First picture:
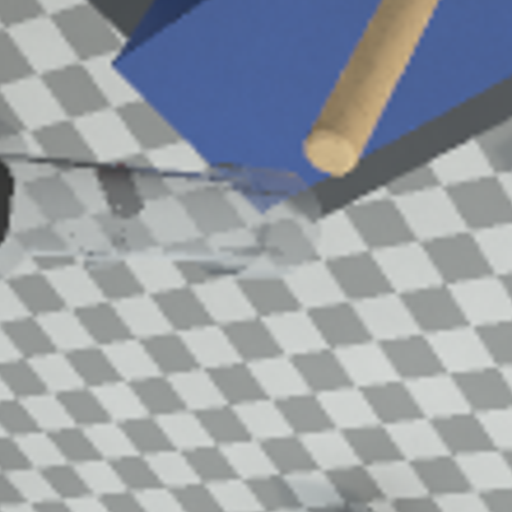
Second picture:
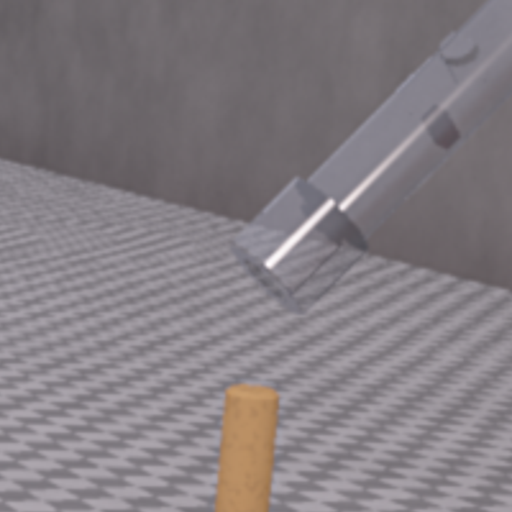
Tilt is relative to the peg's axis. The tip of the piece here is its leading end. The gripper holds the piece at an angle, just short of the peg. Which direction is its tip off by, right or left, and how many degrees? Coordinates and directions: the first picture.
Right, 28 degrees
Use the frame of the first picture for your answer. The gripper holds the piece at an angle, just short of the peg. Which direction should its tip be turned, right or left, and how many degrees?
Left, 28 degrees
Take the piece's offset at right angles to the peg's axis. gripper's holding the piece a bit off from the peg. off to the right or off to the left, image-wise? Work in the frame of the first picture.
to the left
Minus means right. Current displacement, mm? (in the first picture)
1.4 mm
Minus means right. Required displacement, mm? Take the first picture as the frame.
-1.4 mm
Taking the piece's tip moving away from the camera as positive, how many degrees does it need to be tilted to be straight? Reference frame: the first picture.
-34°
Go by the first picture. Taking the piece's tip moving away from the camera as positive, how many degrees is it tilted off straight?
34°
